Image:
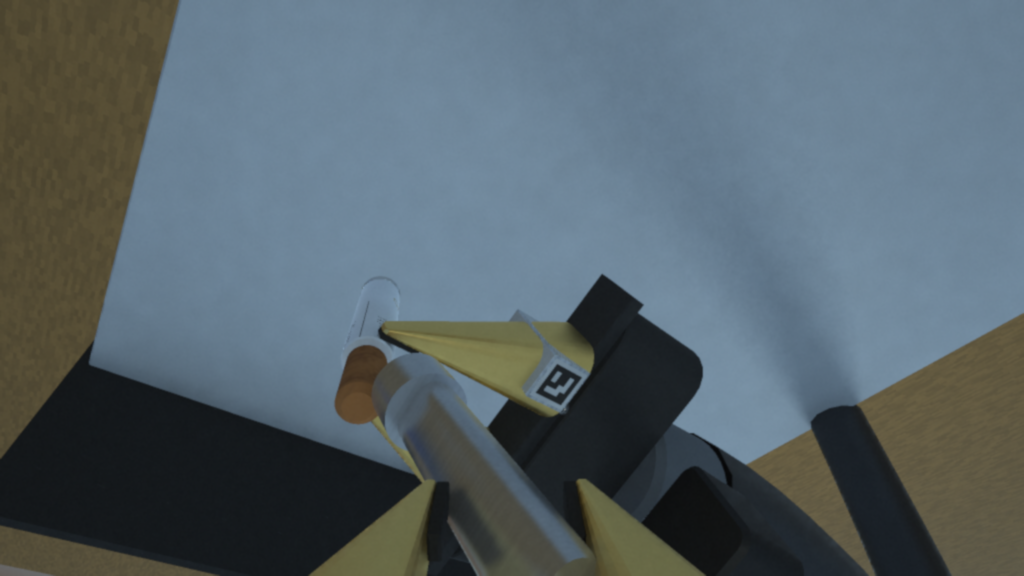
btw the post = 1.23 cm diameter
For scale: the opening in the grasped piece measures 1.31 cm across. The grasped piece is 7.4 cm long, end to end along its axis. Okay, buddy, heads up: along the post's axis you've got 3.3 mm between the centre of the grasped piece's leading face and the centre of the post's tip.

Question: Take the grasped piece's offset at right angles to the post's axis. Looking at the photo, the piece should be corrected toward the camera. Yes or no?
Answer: No
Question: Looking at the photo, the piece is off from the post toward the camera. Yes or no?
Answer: Yes
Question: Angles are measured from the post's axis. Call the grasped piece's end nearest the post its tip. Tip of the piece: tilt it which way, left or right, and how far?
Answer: 17° to the right
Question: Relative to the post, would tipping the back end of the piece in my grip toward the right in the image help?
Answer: No
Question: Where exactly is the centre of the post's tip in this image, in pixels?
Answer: [358, 407]
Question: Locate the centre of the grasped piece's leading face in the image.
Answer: [410, 389]
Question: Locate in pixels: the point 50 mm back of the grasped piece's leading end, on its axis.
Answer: [491, 506]
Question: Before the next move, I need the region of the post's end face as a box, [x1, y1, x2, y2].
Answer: [341, 392, 374, 421]
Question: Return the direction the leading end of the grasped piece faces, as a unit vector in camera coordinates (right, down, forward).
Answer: [-0.44, -0.25, 0.86]
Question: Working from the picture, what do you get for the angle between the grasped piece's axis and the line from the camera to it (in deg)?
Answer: 30°
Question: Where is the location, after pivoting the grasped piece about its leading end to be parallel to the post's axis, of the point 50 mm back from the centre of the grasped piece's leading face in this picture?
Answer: [408, 522]
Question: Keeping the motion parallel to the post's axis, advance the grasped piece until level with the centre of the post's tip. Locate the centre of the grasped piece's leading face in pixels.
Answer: [410, 383]
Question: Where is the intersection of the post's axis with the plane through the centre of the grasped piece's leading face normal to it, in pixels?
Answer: [356, 413]
